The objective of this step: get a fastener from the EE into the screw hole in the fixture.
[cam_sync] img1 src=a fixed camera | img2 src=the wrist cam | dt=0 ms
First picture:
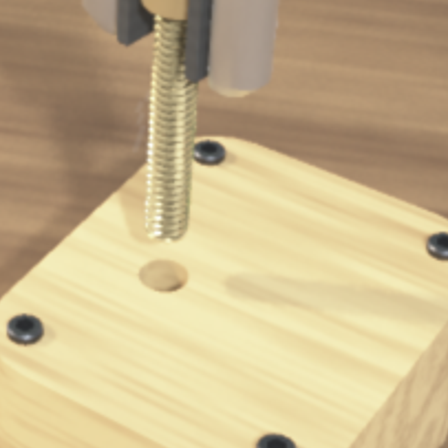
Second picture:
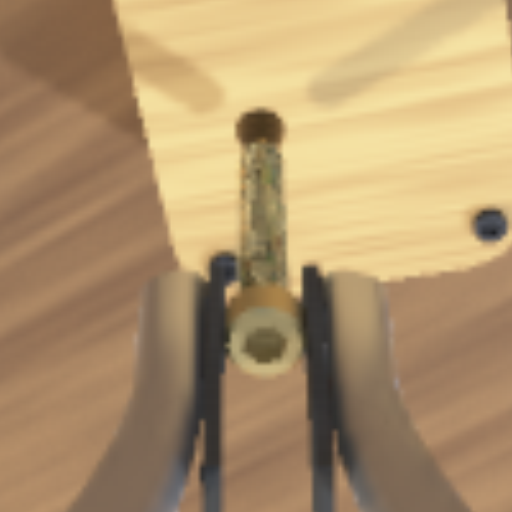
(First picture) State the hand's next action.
It's lined up and straight, so slide it straight in.
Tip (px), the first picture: [166, 230]
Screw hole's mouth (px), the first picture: [163, 275]
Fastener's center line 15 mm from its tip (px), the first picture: [172, 122]
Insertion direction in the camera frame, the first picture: [0.04, 0.78, 0.63]
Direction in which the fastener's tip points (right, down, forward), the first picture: [0.04, 0.78, 0.63]
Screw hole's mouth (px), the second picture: [260, 131]
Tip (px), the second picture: [261, 160]
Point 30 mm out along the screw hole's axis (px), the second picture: [263, 276]
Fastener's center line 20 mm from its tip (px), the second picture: [263, 258]
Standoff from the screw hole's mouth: 6.7 mm
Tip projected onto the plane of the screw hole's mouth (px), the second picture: [260, 131]
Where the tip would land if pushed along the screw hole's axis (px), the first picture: [163, 275]
